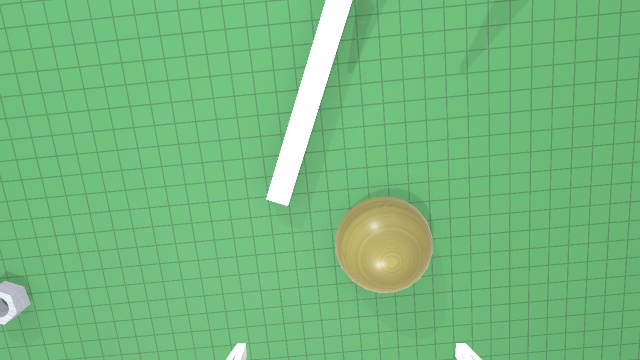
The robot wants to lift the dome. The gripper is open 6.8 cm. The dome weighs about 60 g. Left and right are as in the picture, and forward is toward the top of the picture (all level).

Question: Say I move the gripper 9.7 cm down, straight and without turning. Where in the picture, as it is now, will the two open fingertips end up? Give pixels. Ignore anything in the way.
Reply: (278, 242) and (395, 242)

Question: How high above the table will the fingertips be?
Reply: 6.1 cm

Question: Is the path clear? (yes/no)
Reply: yes
